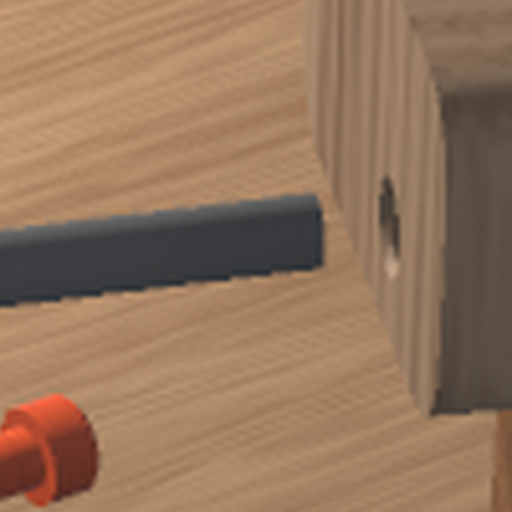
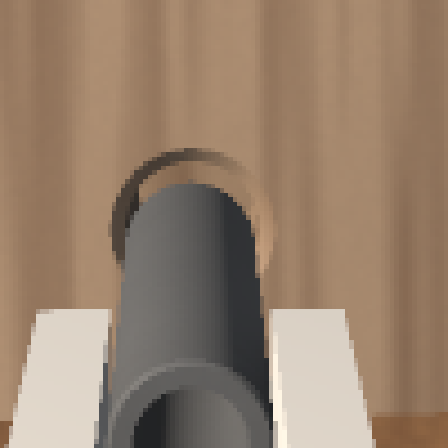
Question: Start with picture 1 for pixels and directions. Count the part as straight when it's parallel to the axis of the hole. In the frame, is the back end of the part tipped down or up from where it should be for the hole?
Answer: down

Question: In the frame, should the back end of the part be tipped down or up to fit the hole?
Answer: up

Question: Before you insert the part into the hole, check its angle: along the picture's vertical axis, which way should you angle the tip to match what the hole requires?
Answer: Down
